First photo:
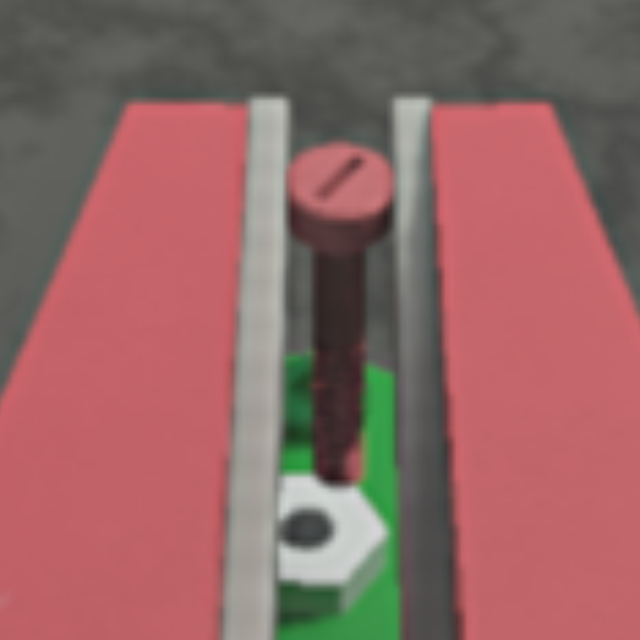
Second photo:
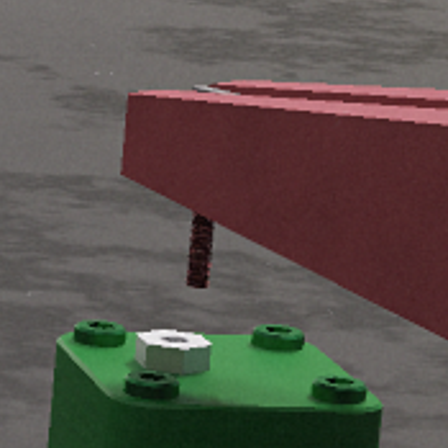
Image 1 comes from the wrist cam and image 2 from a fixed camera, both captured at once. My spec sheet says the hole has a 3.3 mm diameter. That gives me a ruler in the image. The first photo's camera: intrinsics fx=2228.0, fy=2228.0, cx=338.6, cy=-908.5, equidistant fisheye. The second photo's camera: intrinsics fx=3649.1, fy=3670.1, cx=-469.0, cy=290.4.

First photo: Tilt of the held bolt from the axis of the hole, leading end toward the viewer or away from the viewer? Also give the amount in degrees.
0.0°
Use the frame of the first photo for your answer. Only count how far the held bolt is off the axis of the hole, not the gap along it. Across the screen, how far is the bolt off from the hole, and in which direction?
1.9 mm to the right
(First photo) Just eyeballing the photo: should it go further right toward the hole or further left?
It should go further left.
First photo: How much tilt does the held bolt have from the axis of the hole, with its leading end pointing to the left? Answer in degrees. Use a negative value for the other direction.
0.0
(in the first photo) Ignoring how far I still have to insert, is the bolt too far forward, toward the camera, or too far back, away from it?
It's too far forward.
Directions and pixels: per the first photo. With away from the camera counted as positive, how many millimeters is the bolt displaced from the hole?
-1.3 mm
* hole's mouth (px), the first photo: (304, 528)
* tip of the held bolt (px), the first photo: (338, 472)
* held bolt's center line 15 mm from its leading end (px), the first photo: (338, 297)
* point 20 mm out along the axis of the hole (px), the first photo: (302, 306)
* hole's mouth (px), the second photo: (174, 339)
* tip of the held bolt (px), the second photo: (197, 285)
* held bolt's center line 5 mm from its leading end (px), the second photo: (200, 247)
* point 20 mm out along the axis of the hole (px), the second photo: (188, 184)
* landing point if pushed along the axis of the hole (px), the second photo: (192, 339)
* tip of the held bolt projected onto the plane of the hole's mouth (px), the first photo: (337, 544)
